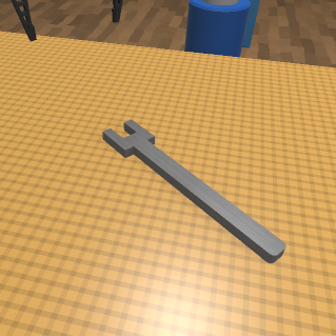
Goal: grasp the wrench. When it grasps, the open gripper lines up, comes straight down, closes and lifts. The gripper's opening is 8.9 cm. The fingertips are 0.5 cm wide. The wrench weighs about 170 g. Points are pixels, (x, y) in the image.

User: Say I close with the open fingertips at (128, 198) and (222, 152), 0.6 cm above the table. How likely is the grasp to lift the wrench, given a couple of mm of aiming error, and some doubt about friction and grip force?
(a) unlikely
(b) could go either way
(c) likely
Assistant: b
